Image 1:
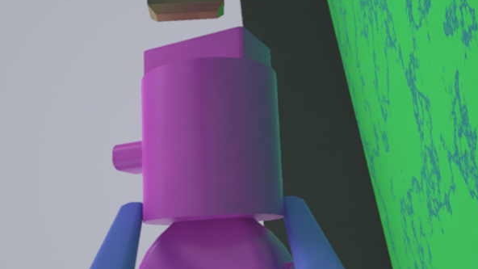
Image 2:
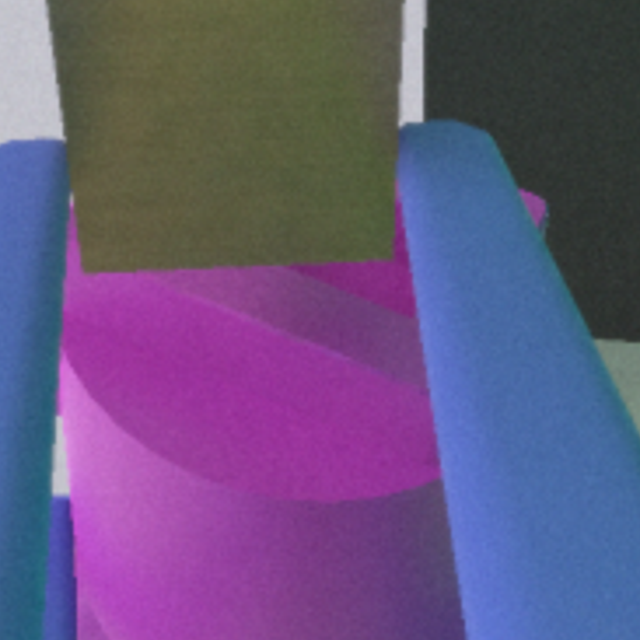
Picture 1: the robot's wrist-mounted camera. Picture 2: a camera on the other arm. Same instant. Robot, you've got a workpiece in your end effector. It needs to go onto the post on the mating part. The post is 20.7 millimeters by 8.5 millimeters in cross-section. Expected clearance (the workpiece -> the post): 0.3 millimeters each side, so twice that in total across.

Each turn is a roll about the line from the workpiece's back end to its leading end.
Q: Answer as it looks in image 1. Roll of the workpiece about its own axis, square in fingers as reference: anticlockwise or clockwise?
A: Anticlockwise
